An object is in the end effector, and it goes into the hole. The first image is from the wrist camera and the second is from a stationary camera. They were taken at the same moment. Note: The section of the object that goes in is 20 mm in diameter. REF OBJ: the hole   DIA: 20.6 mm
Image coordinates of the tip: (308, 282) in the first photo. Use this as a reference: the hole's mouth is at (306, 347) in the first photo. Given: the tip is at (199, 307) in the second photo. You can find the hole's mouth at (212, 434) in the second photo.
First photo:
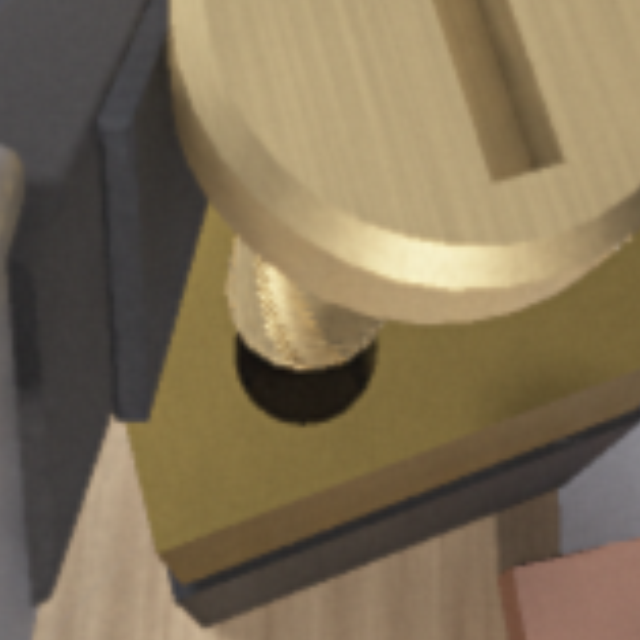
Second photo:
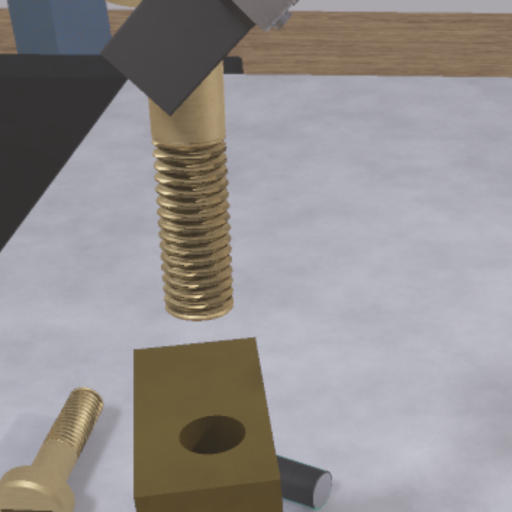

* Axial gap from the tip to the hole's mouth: 44.8 mm
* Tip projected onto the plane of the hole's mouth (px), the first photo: (305, 355)
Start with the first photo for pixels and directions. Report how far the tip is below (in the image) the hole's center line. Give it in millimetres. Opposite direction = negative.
1.0
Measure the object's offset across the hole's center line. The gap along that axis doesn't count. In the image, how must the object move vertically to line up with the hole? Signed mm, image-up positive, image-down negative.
+1.0 mm
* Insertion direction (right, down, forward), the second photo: [0.00, 0.81, 0.58]
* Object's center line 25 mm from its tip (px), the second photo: (194, 224)
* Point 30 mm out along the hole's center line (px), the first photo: (308, 301)
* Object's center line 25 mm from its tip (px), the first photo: (333, 233)
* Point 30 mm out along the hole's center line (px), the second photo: (201, 351)
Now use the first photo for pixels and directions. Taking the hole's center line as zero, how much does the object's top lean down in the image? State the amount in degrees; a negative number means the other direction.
1
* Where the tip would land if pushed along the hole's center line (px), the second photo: (215, 434)
